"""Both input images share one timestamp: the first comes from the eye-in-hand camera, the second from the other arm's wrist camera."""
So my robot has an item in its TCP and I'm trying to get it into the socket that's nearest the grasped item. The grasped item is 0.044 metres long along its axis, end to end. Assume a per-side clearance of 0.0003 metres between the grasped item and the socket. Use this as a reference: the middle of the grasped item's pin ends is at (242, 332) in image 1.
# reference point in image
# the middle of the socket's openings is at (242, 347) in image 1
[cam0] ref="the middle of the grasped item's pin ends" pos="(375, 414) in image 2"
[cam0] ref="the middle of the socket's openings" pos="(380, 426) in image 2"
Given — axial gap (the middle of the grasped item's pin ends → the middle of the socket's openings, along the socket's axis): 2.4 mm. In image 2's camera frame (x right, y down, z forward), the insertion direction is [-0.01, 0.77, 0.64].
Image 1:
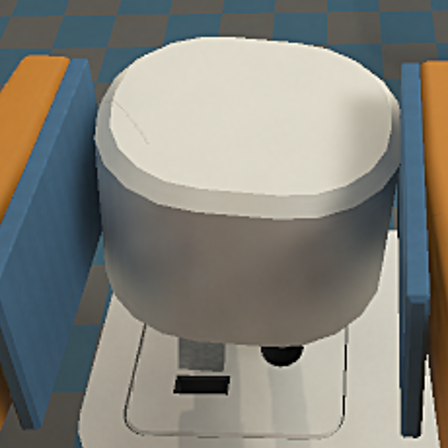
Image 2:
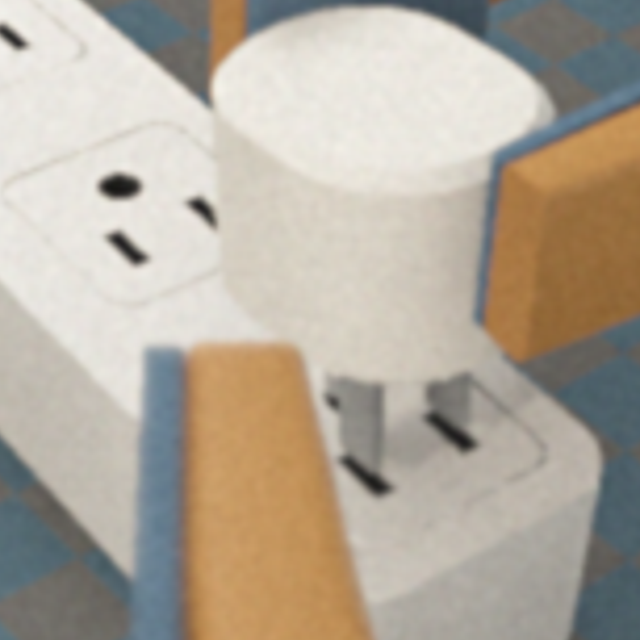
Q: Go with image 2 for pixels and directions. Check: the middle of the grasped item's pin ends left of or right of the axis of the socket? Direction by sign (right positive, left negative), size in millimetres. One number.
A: -1

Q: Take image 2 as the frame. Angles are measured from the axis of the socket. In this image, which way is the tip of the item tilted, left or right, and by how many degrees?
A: Right, 3.7 degrees

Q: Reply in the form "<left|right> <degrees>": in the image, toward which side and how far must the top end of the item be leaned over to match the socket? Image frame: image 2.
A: right 3.7

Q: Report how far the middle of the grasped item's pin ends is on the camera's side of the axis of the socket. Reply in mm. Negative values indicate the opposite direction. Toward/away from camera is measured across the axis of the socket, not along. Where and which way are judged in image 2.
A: 1

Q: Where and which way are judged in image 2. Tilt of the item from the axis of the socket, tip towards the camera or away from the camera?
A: towards
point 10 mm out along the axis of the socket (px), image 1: (237, 304)
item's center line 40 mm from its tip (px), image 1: (252, 136)
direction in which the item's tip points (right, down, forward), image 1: [-0.10, 0.80, 0.60]
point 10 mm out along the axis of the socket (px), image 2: (387, 363)
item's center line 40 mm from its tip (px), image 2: (380, 120)
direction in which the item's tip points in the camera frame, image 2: [0.04, 0.82, 0.57]
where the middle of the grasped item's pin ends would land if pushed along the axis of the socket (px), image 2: (374, 429)
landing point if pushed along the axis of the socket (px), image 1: (243, 342)
